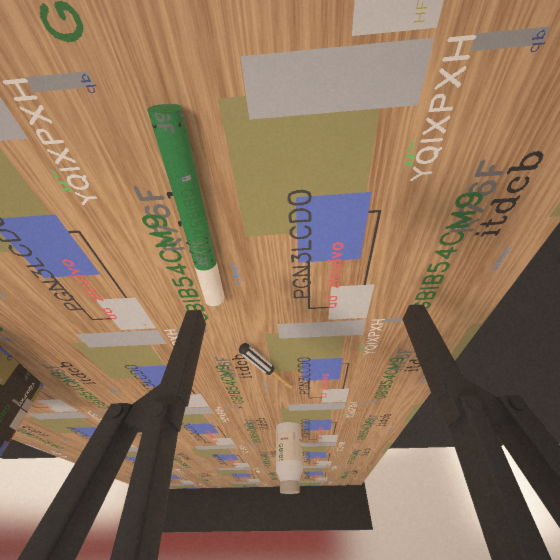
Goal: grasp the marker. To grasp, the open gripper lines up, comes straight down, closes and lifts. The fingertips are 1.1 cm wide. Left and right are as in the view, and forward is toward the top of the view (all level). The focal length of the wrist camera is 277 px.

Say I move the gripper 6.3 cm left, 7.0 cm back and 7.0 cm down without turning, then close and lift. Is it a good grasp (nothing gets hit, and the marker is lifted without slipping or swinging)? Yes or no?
Yes

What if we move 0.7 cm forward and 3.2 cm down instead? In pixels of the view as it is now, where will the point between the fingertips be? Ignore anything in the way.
(301, 260)

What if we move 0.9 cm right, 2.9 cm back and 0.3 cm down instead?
(315, 341)
